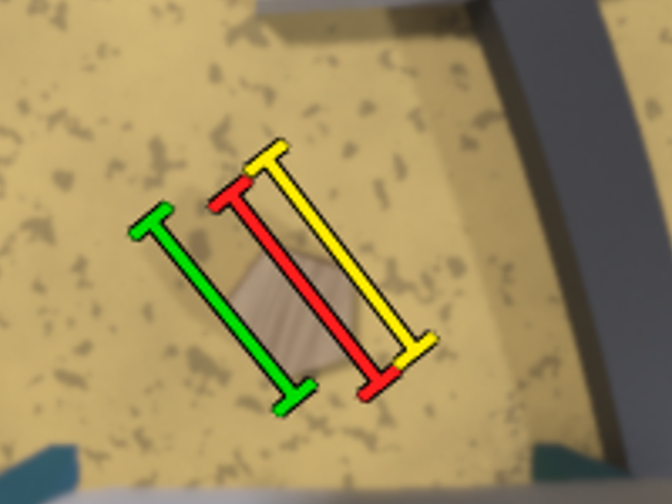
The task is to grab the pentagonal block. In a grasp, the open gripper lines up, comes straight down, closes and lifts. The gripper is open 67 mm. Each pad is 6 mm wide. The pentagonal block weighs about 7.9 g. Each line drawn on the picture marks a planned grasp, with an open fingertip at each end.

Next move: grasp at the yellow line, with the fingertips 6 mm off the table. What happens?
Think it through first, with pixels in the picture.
Open fingertips: [266, 158] and [415, 350]
Way in: clear.
The fingers overlap it by 9 mm from their tips.
They meet a corner or a slope.
That's too steep for friction to hold.
Answer: It slips out as the fingers close.
